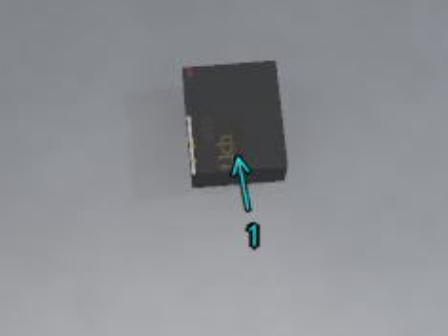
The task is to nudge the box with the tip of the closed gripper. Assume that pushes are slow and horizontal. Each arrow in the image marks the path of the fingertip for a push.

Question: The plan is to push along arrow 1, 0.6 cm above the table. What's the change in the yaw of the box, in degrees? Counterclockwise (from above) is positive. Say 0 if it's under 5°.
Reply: 0
